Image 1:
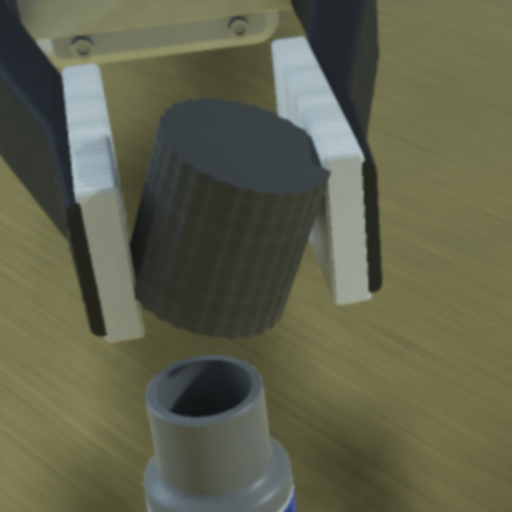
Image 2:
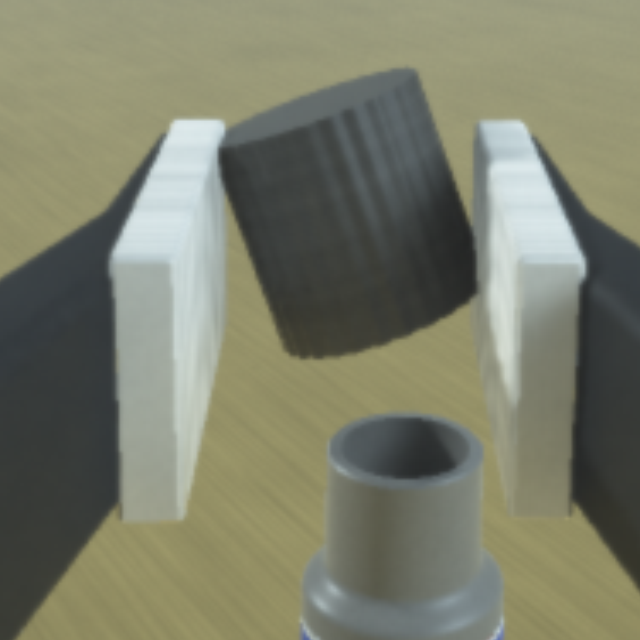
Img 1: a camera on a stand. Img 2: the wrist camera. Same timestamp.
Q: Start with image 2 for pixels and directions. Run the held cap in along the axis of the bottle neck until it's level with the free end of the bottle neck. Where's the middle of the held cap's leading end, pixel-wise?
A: [383, 451]
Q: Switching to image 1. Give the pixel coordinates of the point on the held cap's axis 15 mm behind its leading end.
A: [230, 200]
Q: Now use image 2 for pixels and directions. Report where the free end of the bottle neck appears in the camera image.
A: [405, 446]
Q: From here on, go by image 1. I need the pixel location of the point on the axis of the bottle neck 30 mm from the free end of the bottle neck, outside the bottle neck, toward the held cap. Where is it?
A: [176, 212]
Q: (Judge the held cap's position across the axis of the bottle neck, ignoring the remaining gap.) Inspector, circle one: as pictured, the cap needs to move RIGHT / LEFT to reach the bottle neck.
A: Left
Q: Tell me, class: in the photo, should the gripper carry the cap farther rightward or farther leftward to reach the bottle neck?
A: It should carry it farther leftward.
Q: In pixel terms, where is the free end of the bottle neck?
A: [204, 387]
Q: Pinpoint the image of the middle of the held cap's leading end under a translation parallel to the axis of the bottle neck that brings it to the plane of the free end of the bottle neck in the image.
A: [219, 381]
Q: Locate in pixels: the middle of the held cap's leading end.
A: [205, 287]
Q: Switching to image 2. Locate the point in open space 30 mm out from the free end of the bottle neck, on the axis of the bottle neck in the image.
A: [409, 192]
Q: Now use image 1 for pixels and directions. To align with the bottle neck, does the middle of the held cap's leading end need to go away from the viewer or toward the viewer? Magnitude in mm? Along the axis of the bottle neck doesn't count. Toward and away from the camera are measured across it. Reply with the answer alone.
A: 1.1 mm toward
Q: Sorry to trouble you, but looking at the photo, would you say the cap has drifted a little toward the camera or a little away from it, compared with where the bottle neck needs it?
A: away
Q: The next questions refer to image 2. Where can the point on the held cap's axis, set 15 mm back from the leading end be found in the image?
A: [340, 183]
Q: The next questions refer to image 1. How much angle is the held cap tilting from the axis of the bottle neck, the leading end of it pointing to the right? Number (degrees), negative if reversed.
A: -20
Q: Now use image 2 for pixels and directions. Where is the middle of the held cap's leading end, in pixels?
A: [385, 310]
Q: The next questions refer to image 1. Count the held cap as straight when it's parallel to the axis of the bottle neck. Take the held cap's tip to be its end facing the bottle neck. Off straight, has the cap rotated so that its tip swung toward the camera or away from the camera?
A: Away from the camera
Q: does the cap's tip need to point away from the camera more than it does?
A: no
